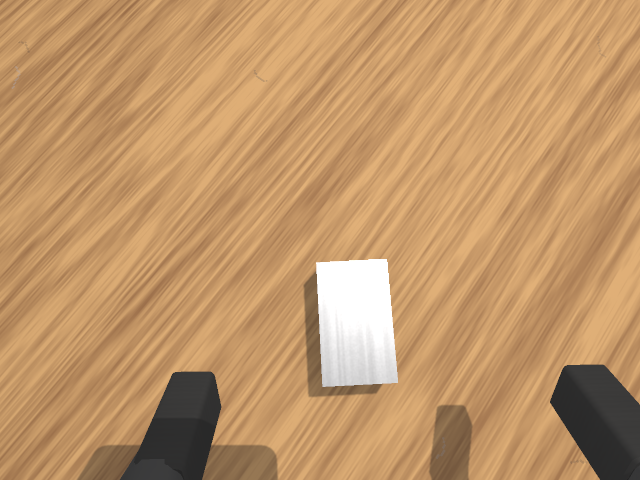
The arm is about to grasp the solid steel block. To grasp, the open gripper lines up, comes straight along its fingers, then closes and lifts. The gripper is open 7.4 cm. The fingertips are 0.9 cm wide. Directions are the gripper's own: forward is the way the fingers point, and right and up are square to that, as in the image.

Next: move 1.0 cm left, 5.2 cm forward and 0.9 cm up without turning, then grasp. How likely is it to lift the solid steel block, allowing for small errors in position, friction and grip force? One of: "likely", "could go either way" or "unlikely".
could go either way
